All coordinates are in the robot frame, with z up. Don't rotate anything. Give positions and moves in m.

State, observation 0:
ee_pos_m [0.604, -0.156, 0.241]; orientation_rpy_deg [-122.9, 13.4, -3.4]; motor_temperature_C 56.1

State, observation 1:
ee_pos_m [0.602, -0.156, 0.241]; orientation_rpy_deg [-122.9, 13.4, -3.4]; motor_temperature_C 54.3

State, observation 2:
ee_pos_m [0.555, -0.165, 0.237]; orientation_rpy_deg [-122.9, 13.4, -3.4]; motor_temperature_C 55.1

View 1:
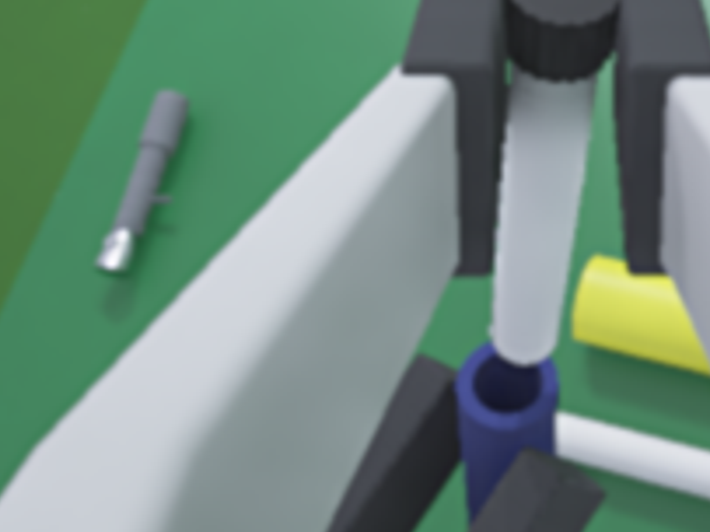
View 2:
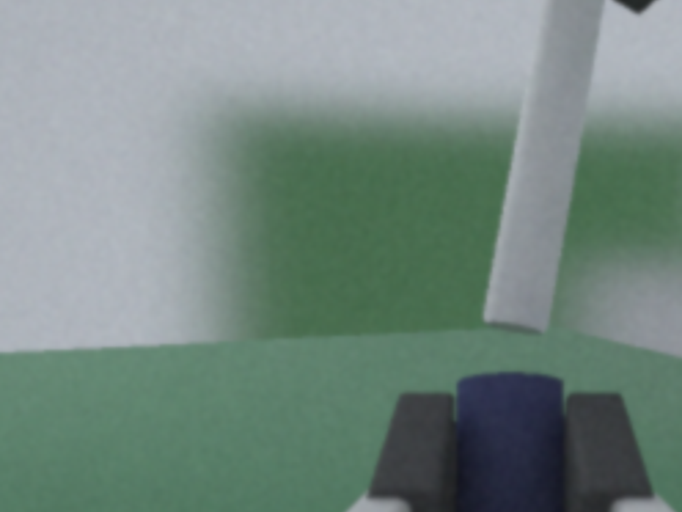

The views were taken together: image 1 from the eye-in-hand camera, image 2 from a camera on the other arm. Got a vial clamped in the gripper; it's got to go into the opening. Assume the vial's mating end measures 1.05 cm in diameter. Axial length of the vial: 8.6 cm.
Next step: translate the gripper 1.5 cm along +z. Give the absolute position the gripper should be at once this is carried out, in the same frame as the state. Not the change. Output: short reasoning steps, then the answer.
Now at [0.555, -0.165, 0.237]
Move by [0.000, 0.000, 0.015]
x: 0.555 + 0.000 = 0.555
y: -0.165 + 0.000 = -0.165
z: 0.237 + 0.015 = 0.252
Answer: [0.555, -0.165, 0.252]

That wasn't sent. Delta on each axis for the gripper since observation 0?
[-0.049, -0.009, -0.004]
